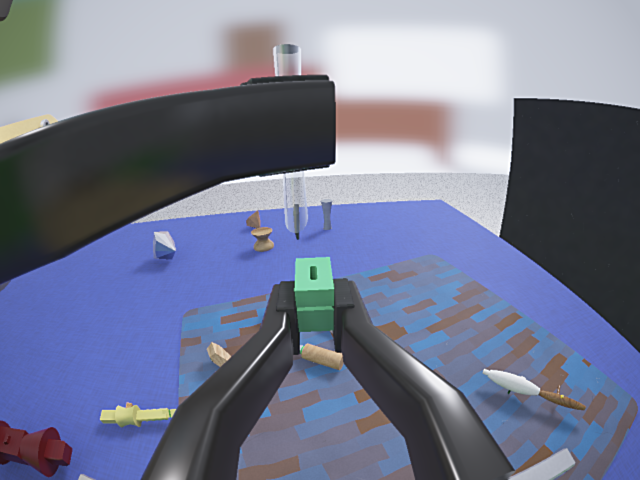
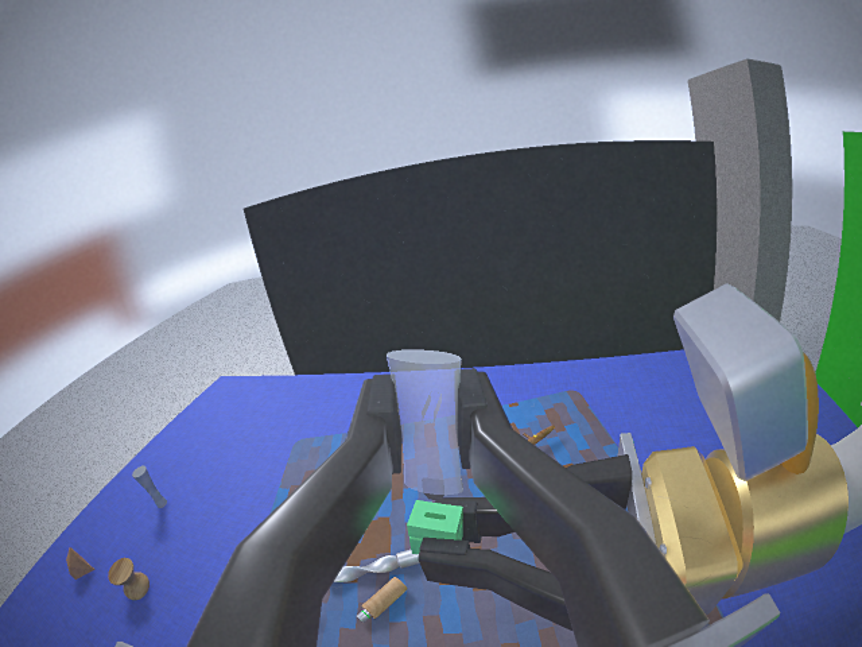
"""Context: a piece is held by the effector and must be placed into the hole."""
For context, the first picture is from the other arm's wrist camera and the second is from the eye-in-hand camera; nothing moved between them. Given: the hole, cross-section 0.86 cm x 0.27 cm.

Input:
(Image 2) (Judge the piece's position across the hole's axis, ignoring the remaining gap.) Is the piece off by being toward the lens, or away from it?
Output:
Toward the lens, 4.9 mm.
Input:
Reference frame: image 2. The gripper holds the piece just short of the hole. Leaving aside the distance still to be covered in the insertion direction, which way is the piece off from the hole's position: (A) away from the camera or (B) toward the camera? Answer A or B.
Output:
B
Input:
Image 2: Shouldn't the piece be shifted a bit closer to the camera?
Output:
No
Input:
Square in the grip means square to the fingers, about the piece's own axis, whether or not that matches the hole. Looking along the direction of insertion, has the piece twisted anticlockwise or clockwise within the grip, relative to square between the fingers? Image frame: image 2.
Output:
clockwise
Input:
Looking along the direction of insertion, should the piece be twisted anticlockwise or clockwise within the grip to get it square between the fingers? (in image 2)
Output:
anticlockwise
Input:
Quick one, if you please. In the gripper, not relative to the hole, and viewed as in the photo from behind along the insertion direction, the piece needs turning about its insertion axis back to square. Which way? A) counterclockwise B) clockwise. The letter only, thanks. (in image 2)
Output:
A
